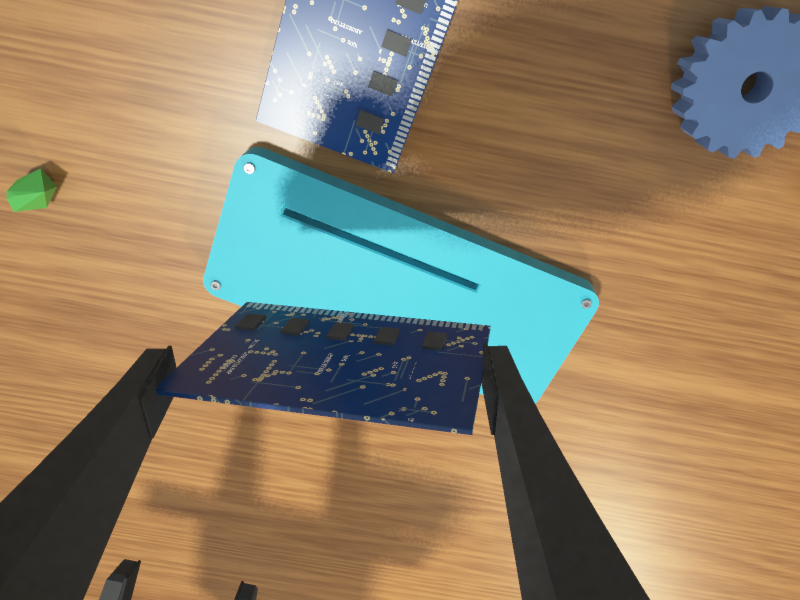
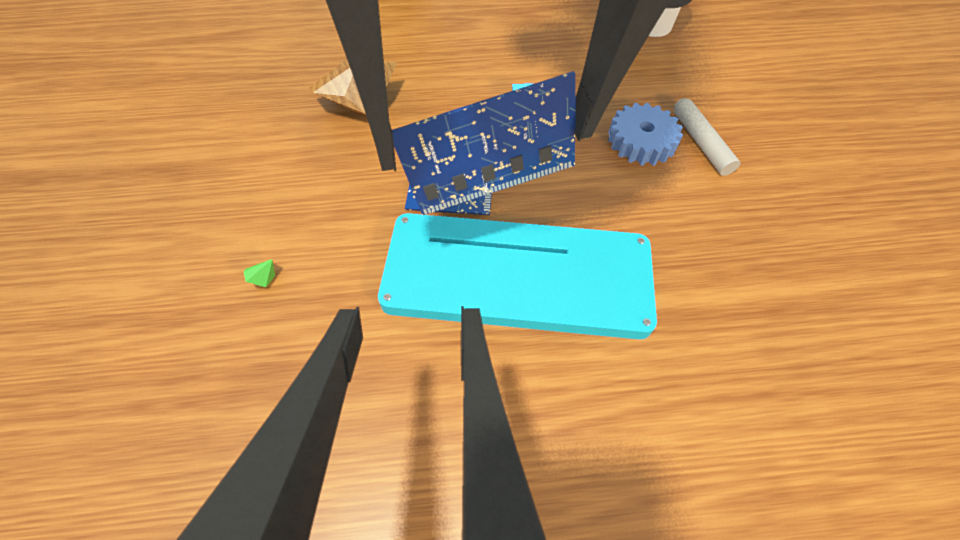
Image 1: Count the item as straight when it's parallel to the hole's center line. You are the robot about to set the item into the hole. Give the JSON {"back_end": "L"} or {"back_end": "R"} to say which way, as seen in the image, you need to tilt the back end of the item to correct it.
{"back_end": "R"}
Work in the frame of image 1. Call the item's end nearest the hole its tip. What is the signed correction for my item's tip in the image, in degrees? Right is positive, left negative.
-9°
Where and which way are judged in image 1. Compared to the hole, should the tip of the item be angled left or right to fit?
Left.
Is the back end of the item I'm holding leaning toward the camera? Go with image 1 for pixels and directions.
Yes.
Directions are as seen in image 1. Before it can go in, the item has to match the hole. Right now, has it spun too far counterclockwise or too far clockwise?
counterclockwise
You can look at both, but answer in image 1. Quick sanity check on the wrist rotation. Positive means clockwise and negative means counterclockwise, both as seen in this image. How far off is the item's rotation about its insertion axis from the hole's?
-22°
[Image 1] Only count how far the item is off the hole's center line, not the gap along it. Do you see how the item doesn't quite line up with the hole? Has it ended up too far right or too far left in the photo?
It's ended up too far left.
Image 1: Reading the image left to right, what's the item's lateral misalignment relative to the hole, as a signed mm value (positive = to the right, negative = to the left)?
-1 mm
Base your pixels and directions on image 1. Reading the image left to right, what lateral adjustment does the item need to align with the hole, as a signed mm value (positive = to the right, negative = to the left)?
+1 mm
